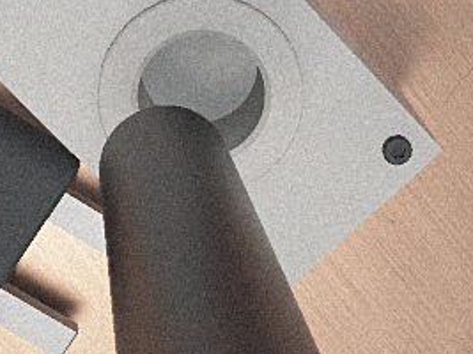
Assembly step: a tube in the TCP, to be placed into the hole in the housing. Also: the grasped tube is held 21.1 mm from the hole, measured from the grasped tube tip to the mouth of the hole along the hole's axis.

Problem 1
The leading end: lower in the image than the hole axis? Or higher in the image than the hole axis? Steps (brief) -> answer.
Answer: Leading end at (164, 168), hole at (201, 98)
Gap along the axis ≈ 21.1 mm
Pushed straight in, it lands at (165, 129)
Its miss has a component of 30.4 px toward the bottom of the picture
Scale that way ≈ 6.14 px/mm
Offset = 30.4 / 6.14 = 5.0 mm
Answer: lower

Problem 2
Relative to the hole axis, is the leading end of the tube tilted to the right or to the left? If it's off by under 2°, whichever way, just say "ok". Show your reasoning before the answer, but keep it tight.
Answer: Leading end at (164, 168)
50 mm back along its center line: (199, 299)
If it were straight, that would be at (161, 305)
The difference has a component of 38.3 px to the right
At about 9.48 px/mm, that's 38.3 / 9.48 = 4.0 mm
Its back end leans asin(4.0 / 50) = 5° that way, so its leading end points to the left
Answer: left
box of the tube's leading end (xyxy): [98, 105, 229, 230]
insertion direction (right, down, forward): [-0.11, -0.18, 0.98]
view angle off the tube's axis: 17°
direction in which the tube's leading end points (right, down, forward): [-0.19, -0.17, 0.97]
